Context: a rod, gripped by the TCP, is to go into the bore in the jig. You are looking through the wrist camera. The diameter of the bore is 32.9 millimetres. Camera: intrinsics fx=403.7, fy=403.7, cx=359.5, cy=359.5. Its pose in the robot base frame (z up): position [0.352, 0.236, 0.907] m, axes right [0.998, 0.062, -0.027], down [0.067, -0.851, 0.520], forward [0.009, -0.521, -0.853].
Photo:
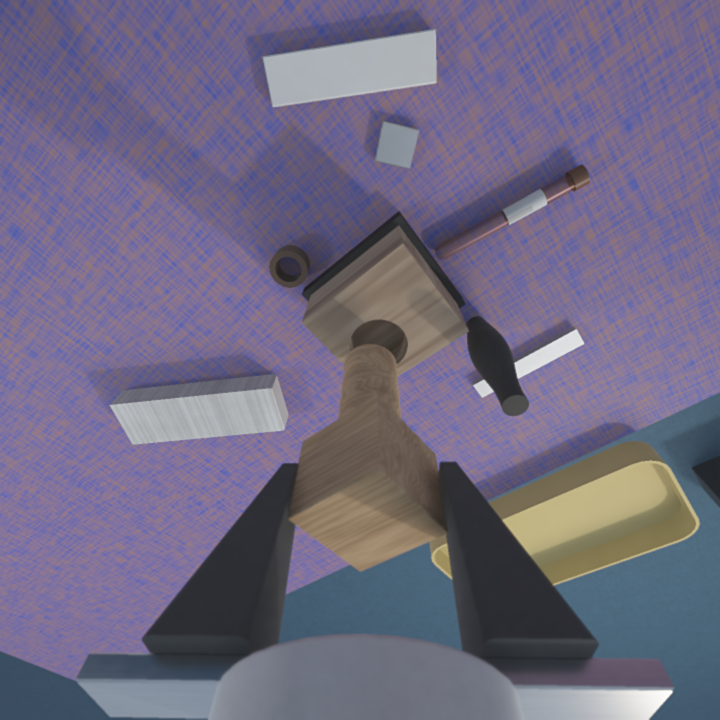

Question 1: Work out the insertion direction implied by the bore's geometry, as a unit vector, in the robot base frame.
[0.00, 0.00, -1.00]

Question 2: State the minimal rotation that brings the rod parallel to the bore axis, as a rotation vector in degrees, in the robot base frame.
[-1, 0, 0]

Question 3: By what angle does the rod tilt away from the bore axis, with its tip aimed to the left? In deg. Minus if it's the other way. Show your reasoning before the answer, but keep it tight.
Tip at (370, 366)
50 mm back along its center line: (369, 428)
If it were straight, that would be at (369, 427)
The difference has a component of 0.0 px to the right
At about 2.27 px/mm, that's 0.0 / 2.27 = 0.0 mm
Its tail end leans asin(0.0 / 50) = 0° that way
Answer: 0

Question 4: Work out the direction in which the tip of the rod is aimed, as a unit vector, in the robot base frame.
[0.00, 0.01, -1.00]

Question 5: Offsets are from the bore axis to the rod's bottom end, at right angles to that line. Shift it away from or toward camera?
Toward

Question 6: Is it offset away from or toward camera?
Away

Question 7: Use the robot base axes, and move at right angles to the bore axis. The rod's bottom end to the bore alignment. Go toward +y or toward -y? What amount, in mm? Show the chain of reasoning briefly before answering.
Move to the right ≈ 4.8 mm, along [1.00, 0.09, 0.00]
Move further from the camera ≈ -5.9 mm, along [0.09, -1.00, 0.00]
y: 4.8 × 0.09 + -5.9 × -1.0 = 6.3 mm
Answer: +y, 6.3 mm

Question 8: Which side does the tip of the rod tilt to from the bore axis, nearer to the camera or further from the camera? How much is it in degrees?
Nearer, 1°

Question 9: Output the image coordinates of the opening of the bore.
(378, 345)

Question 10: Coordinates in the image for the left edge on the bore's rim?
(349, 345)

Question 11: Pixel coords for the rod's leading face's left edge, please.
(344, 366)

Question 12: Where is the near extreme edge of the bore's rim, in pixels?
(378, 319)

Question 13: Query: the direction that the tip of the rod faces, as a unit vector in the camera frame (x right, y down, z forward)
[0.03, -0.53, 0.85]

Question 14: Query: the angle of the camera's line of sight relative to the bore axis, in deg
29°

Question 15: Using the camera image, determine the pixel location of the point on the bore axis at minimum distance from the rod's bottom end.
(378, 357)

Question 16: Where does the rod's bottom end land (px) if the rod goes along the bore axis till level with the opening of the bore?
(370, 354)

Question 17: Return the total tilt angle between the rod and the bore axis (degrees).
1°
